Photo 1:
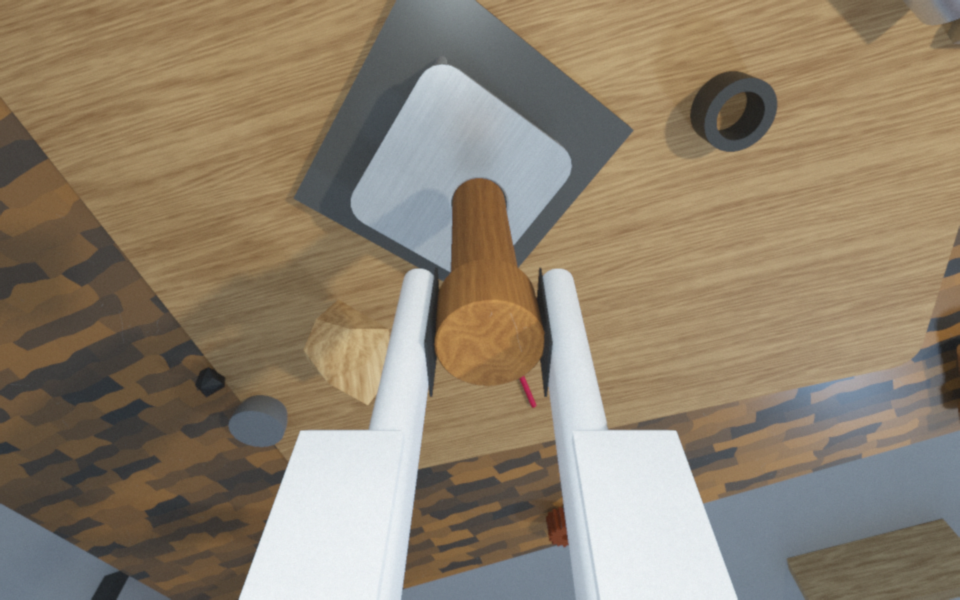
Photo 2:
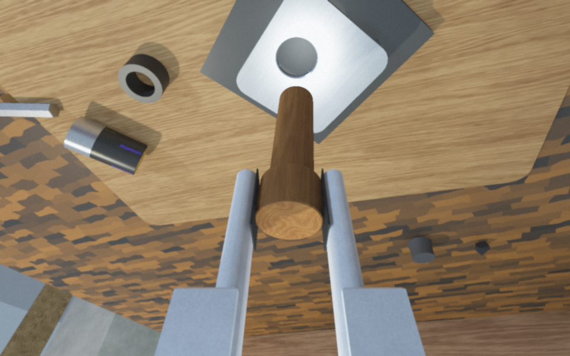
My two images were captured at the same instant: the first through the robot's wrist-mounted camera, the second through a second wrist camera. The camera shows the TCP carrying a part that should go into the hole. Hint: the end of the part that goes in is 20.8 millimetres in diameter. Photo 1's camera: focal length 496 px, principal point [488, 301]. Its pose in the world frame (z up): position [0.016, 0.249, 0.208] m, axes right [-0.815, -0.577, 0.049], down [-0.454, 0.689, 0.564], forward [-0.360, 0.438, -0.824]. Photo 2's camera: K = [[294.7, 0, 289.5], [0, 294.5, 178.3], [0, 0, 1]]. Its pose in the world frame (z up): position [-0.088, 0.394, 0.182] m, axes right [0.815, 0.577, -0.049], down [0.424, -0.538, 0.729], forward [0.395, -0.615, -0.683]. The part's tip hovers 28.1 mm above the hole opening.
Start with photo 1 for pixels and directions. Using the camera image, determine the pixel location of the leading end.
[478, 203]
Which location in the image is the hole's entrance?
[479, 205]
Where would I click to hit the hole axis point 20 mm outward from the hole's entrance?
[480, 224]
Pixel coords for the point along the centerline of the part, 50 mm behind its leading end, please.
[483, 267]
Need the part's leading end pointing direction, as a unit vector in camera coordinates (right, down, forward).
[-0.05, -0.56, 0.82]
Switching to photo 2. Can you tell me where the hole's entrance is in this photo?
[296, 59]
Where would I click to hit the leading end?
[296, 101]
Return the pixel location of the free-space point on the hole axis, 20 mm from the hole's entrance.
[295, 74]
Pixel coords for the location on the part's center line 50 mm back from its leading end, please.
[292, 156]
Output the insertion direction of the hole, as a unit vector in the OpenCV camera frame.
[0.05, -0.73, 0.68]
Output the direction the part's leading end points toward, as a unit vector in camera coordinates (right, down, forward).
[0.05, -0.73, 0.68]
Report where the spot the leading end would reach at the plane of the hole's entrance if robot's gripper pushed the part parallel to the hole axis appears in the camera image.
[297, 78]
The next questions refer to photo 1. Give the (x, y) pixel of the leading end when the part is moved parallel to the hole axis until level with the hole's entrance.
[476, 177]
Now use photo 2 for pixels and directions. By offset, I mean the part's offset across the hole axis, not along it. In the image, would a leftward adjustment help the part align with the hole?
Yes
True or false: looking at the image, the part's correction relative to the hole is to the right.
False
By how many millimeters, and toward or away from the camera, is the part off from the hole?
13.3 mm away from the camera.
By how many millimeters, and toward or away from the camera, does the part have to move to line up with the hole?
13.3 mm toward the camera.
